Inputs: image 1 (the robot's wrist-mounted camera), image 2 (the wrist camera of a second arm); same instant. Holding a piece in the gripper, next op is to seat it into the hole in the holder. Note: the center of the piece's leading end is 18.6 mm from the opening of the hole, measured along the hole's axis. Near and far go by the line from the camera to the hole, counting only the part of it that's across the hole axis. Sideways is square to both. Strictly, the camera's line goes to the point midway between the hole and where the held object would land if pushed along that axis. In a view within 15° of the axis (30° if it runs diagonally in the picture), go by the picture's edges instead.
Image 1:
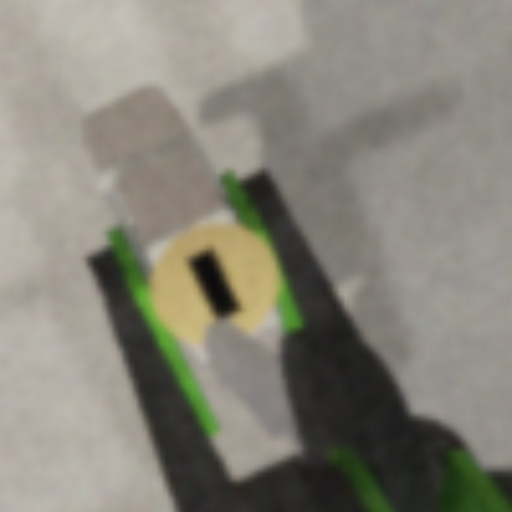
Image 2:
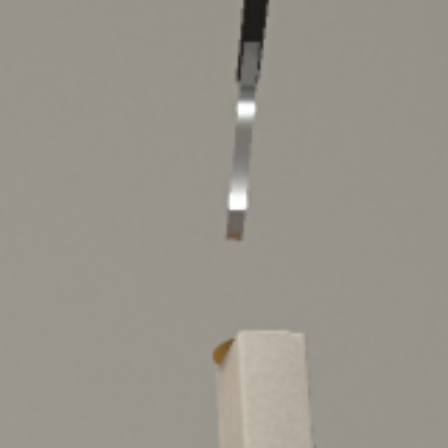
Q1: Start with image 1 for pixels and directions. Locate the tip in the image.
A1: [217, 348]

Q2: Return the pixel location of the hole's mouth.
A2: [214, 285]

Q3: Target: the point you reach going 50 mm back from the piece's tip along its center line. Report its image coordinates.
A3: [396, 503]

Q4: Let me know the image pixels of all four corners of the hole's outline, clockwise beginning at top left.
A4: [185, 259], [212, 245], [243, 310], [216, 323]

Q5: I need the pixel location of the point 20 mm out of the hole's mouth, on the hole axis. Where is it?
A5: [244, 338]

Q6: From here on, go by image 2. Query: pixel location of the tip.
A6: [234, 236]

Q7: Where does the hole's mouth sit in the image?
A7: [259, 352]

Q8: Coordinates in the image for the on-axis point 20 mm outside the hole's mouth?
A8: [251, 228]

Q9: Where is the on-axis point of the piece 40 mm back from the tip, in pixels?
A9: [254, 11]

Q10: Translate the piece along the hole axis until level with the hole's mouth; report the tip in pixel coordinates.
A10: [240, 351]

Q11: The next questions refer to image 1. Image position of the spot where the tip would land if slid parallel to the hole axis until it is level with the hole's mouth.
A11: [191, 298]

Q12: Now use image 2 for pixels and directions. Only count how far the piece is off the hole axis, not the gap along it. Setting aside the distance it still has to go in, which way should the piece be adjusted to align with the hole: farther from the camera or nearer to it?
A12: Farther

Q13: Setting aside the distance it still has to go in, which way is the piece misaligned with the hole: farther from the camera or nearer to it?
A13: Nearer

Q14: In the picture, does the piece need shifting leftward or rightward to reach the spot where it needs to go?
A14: It needs shifting rightward.

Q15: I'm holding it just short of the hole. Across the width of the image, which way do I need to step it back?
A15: To the right.

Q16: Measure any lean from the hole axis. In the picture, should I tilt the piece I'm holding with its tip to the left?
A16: No

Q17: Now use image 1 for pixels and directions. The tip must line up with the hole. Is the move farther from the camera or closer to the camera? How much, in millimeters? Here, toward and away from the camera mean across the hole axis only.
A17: Closer, 0.1 mm
